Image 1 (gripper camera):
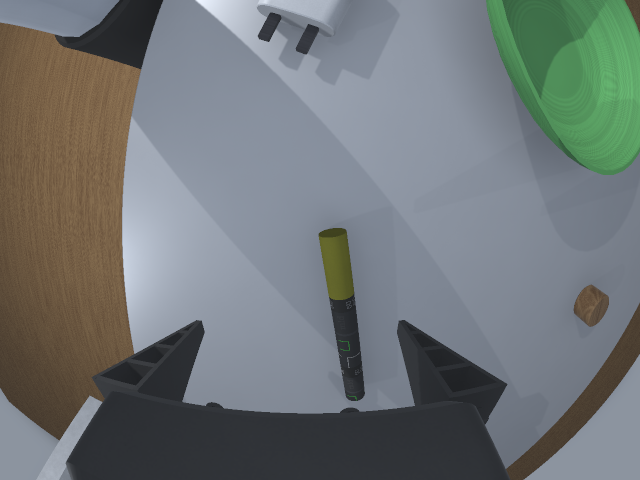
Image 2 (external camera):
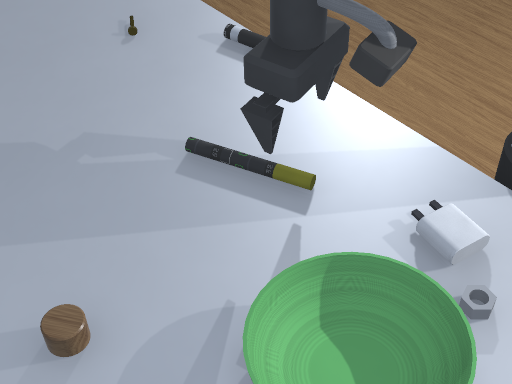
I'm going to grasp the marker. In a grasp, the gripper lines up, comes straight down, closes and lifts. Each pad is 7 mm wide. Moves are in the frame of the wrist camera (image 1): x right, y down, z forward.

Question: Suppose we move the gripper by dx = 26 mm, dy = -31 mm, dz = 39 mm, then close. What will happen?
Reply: It's held firmly, and lifts cleanly.

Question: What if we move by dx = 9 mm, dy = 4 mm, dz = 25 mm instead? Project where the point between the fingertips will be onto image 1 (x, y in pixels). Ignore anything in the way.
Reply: [317, 323]

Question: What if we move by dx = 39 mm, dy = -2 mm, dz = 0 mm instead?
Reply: [381, 325]

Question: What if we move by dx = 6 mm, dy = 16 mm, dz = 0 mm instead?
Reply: [312, 360]

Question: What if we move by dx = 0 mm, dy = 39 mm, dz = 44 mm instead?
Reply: [304, 365]

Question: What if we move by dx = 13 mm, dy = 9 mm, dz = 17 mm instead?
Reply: [325, 336]

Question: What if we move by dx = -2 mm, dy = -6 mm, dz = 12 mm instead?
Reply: [296, 311]
